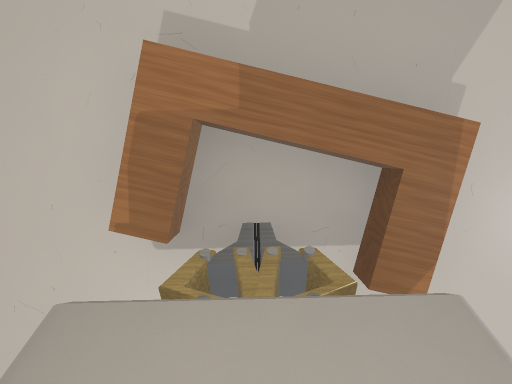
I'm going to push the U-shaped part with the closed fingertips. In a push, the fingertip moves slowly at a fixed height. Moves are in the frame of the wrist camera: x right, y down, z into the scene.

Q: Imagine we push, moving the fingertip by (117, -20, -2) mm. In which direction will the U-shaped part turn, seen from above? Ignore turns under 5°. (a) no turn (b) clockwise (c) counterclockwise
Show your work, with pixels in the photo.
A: The push goes from (257, 238) to (492, 199).
In the photo, it goes mostly right.
The center of mass is at (293, 155).
The push's line passes below the center of mass.
Pushing right, below the center of mass, turns it counterclockwise.
Answer: c
